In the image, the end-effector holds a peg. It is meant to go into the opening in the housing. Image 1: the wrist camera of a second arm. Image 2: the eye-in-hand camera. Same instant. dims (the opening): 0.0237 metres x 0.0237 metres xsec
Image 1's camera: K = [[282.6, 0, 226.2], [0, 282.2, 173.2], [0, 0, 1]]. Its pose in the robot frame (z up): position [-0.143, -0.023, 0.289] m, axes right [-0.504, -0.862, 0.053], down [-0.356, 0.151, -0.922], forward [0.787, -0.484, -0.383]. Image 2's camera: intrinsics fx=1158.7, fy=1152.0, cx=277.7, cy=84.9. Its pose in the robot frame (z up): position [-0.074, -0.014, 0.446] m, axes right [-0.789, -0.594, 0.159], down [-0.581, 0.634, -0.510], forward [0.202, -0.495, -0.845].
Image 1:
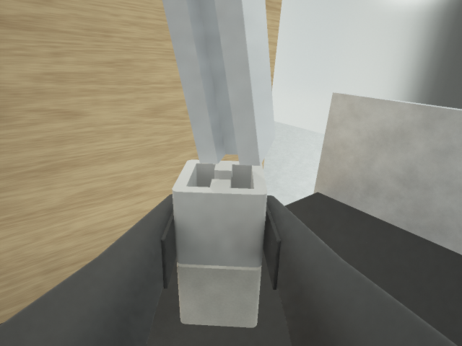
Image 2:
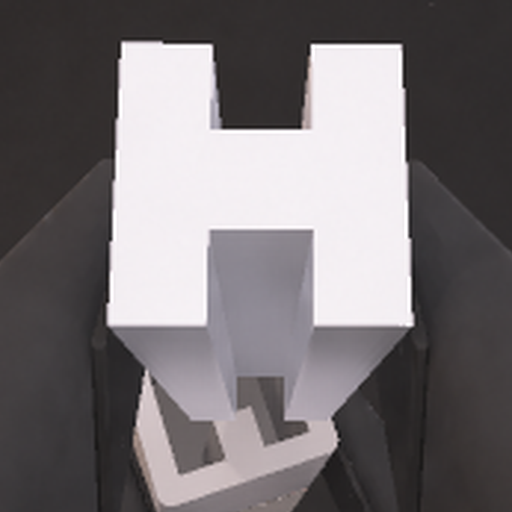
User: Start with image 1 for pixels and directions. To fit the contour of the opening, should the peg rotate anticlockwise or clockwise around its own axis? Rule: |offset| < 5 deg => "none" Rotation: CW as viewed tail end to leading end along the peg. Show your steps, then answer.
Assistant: Across its leading end, its midline runs from (212, 149) to (268, 150)
Matched to the opening, that would run from (209, 153) to (269, 146)
So it's rolled about 19° clockwise
So: Anticlockwise
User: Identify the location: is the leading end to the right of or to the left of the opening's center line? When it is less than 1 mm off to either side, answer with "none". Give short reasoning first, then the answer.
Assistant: Leading end at (239, 149), opening at (222, 174)
Gap along the axis ≈ 9.8 mm
Pushed straight in, it lands at (238, 173)
Its miss has a component of 16.2 px to the right
Scale that way ≈ 2.58 px/mm
Offset = 16.2 / 2.58 = 6.3 mm
So: Right
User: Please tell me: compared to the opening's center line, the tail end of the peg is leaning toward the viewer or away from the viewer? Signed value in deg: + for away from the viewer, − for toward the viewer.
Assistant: -8
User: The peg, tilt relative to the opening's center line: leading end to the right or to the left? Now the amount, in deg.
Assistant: 10 deg right
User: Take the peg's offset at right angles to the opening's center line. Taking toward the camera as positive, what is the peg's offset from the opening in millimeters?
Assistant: -1.4 mm
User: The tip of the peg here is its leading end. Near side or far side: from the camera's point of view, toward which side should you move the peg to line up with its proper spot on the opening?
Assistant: Near side
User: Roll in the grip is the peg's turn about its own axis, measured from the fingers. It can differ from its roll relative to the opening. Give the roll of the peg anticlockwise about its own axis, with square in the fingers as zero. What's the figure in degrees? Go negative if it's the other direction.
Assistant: 0
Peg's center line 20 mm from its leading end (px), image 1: (231, 97)
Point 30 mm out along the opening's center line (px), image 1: (223, 94)
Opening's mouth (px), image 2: (223, 388)
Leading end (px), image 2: (260, 352)
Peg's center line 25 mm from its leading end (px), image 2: (260, 332)
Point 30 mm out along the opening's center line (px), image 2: (239, 333)
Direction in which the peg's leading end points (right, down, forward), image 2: [-0.02, 0.34, 0.94]
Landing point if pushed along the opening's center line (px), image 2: (254, 368)
